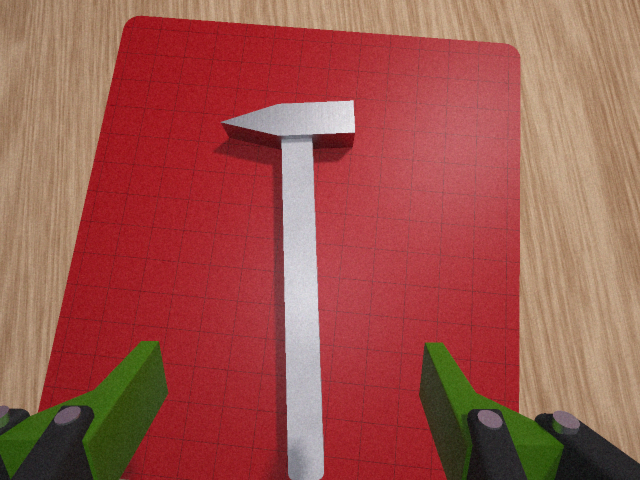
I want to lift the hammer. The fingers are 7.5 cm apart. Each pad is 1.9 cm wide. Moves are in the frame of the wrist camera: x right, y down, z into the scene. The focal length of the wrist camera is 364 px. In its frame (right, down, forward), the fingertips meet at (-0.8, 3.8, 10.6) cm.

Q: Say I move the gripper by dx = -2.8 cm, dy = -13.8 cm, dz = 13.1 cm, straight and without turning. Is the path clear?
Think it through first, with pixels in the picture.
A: Path of the gripper's tip: (291, 369) to (264, 85)
Height above the table: 10.6 cm to 0.3 cm
After 15.1 cm, a finger hits the hammer at (333, 132).
Answer: No.

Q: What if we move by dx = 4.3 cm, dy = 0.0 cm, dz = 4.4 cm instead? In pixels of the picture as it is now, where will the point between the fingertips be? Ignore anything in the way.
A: (405, 331)

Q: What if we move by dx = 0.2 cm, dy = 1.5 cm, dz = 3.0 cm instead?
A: (302, 381)

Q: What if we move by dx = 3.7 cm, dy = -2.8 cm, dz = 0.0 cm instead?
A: (420, 271)

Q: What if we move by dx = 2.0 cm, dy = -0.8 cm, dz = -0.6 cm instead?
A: (363, 346)

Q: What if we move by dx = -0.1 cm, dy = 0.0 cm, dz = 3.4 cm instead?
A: (296, 337)

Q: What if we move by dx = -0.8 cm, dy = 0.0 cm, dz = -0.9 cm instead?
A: (260, 381)

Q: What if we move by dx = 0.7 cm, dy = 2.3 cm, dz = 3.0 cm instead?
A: (316, 401)

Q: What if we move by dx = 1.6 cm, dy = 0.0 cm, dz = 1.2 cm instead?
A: (343, 356)
